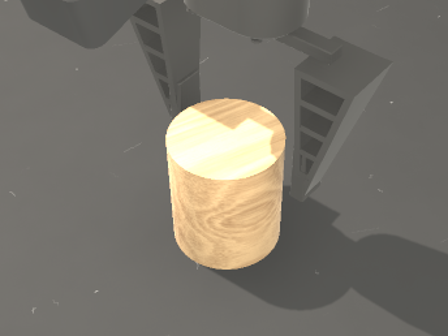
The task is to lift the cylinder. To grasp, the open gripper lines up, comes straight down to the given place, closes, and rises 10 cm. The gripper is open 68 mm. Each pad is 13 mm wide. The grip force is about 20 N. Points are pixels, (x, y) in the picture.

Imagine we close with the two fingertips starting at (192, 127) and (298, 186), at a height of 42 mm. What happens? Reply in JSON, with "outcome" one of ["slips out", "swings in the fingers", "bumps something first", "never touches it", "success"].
{"outcome": "success"}
